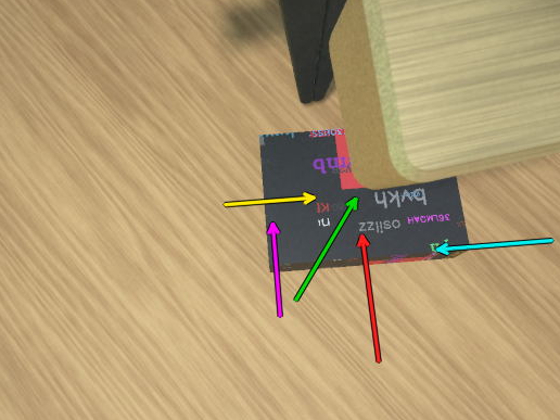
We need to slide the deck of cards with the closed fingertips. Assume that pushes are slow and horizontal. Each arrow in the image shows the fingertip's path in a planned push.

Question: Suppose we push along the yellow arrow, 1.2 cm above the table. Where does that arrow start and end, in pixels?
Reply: From (225, 204) to (313, 197)

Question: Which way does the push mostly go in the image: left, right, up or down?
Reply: right

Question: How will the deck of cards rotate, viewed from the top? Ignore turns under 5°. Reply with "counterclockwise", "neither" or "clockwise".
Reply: neither
